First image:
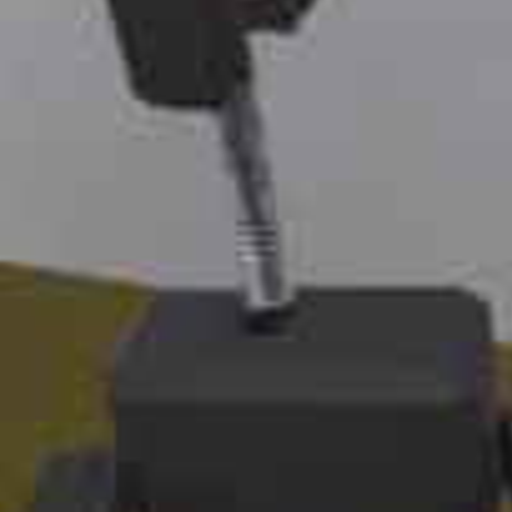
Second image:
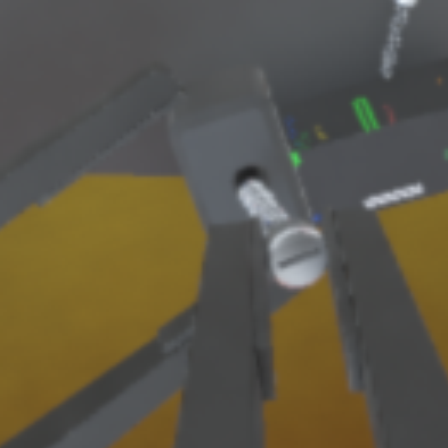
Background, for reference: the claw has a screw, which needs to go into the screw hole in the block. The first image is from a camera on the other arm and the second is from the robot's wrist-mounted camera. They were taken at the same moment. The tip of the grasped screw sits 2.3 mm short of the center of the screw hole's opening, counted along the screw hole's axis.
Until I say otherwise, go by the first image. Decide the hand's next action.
Tilt the screw's tail end 10° towards the camera, pivoting on its leading end. Move the screw 1.1 mm left and 0.6 mm away from the camera. Then push it straight in.
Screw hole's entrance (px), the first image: (262, 317)
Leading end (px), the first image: (270, 299)
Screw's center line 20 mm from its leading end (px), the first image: (236, 110)
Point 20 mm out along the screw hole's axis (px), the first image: (231, 142)
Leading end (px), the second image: (252, 191)
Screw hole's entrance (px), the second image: (251, 180)
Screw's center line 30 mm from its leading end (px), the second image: (290, 246)
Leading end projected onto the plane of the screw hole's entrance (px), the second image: (251, 187)
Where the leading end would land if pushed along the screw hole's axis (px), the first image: (273, 318)
